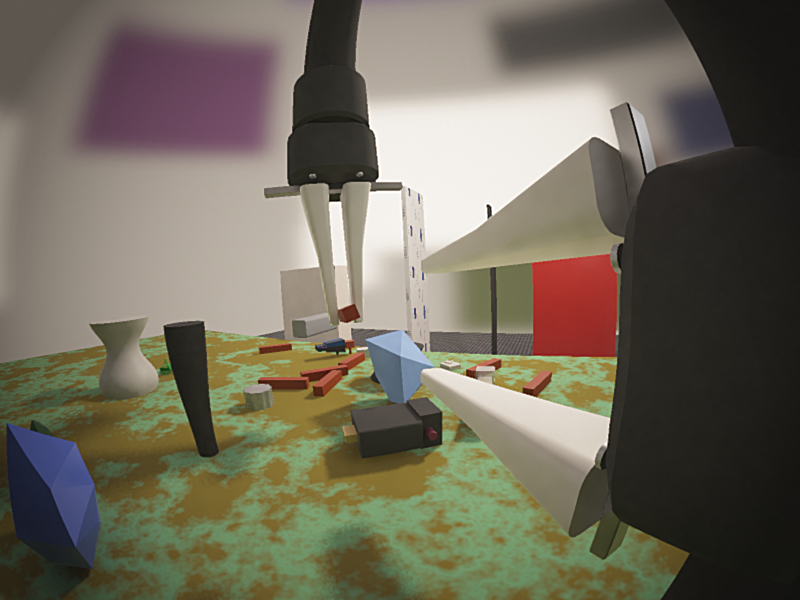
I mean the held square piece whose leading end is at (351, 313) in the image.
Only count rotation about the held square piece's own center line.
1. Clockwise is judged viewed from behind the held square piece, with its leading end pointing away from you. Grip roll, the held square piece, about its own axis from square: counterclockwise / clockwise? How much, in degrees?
16.7° clockwise
